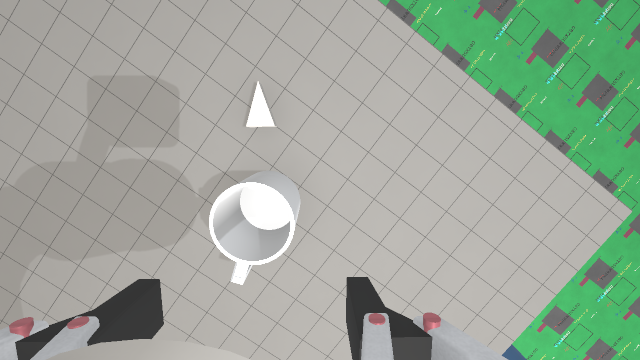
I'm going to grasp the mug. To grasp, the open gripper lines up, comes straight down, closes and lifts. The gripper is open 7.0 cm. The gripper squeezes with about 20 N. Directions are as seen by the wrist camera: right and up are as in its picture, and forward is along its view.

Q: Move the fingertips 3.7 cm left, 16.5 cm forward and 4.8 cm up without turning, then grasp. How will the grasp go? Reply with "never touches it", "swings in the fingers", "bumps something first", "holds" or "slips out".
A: slips out
